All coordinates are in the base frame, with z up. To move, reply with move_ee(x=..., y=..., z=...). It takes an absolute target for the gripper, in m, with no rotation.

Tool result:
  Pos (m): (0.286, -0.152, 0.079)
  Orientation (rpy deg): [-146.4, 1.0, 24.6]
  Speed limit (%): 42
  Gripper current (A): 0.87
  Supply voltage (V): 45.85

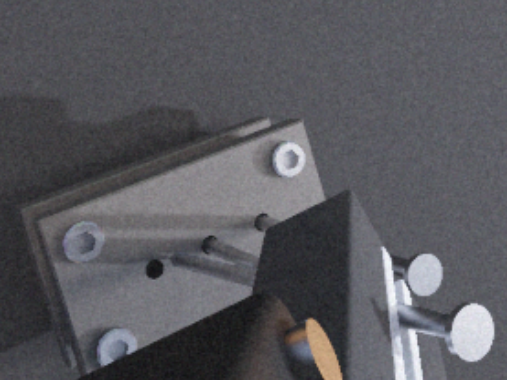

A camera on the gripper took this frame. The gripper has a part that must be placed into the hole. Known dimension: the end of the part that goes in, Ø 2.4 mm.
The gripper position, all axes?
(0.286, -0.152, 0.079)
